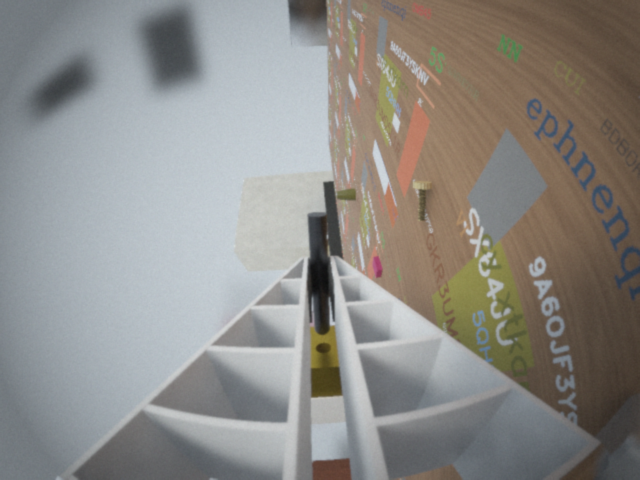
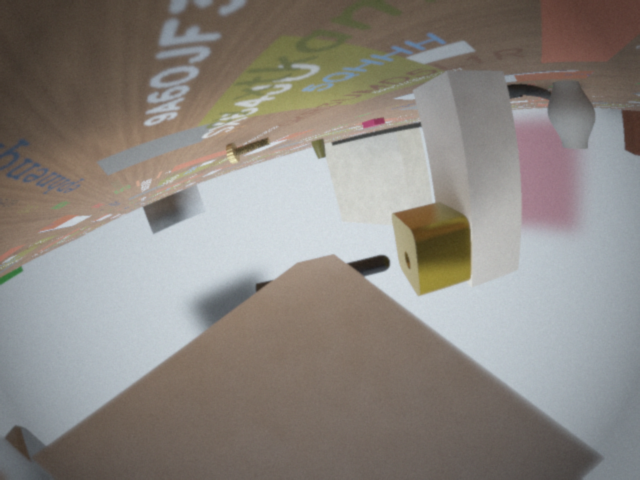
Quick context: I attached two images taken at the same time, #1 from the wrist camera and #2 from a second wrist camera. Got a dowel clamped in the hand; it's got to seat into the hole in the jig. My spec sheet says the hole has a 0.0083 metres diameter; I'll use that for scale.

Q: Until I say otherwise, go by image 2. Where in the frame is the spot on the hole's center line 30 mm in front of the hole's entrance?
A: x=341, y=277
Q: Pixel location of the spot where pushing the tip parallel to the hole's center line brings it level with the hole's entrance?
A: x=405, y=257
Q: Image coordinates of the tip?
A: x=390, y=261
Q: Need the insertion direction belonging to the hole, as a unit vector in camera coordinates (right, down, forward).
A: [0.97, -0.24, -0.09]
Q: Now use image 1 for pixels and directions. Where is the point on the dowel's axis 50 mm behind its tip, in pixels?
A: x=318, y=240
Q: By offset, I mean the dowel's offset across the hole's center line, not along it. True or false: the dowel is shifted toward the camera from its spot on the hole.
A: False
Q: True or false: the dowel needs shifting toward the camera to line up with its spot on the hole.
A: True
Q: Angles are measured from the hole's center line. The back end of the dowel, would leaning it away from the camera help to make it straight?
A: Yes
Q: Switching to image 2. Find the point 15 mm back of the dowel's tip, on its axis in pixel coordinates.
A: x=357, y=269
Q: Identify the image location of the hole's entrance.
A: x=407, y=260
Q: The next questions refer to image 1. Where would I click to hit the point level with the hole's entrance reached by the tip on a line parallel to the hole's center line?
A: x=323, y=343
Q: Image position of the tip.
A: x=322, y=333
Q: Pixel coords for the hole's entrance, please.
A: x=323, y=347
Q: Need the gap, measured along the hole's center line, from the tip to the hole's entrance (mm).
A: 7.2 mm
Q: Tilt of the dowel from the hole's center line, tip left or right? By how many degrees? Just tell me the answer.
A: Left, 1°
